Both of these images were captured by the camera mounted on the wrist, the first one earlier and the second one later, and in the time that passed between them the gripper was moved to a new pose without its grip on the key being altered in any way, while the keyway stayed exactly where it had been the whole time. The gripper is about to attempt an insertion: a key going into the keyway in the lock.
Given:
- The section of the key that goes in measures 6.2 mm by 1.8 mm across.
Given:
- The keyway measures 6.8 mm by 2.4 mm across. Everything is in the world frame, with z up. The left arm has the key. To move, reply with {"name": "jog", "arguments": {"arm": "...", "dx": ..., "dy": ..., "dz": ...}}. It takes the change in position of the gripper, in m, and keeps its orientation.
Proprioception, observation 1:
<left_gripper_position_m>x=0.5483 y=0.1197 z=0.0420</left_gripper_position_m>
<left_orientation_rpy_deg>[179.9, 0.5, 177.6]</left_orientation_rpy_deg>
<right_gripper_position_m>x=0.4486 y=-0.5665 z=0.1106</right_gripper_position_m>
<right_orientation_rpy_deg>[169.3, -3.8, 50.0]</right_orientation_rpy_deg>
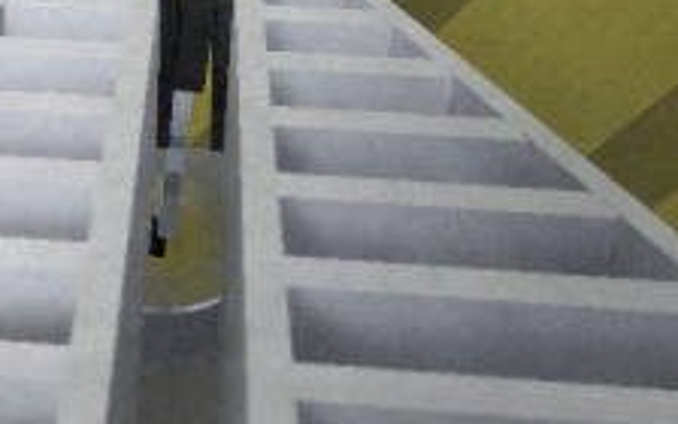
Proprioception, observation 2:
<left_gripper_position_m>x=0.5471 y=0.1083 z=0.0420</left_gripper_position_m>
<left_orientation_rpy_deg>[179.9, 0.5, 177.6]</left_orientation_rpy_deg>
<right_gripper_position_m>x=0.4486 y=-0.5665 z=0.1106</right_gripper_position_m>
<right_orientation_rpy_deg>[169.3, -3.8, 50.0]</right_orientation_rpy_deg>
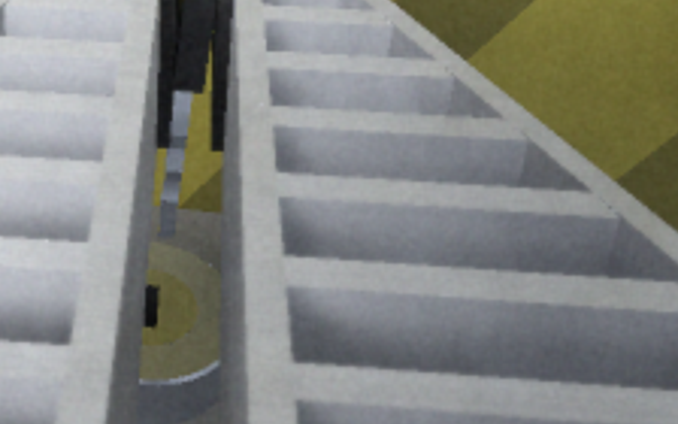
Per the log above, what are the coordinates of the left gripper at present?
x=0.5471 y=0.1083 z=0.0420
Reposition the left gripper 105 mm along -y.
{"name": "jog", "arguments": {"arm": "left", "dx": 0.0000, "dy": -0.1050, "dz": 0.0000}}
